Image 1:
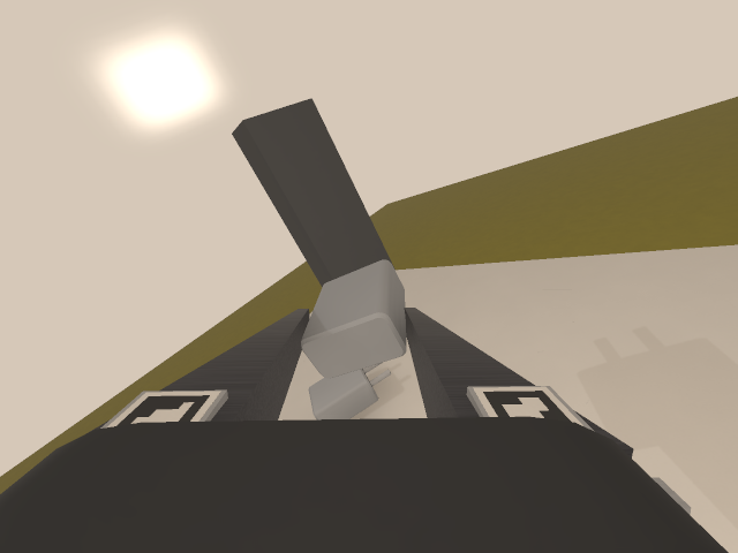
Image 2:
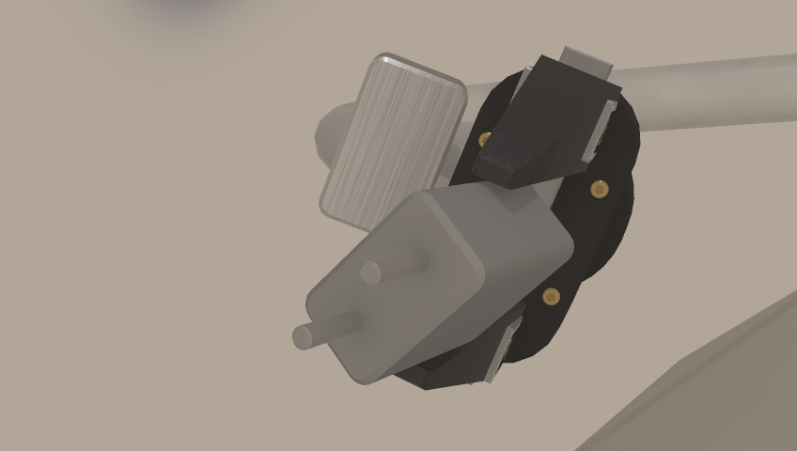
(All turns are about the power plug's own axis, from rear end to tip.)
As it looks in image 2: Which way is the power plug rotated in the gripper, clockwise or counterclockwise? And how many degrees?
clockwise, 26 degrees
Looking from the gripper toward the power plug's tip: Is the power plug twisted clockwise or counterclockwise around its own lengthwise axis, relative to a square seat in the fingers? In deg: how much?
counterclockwise, 26 degrees
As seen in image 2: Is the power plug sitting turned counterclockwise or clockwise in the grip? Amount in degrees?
clockwise, 26 degrees
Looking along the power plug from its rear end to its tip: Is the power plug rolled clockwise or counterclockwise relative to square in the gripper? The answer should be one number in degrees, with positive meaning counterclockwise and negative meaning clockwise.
26
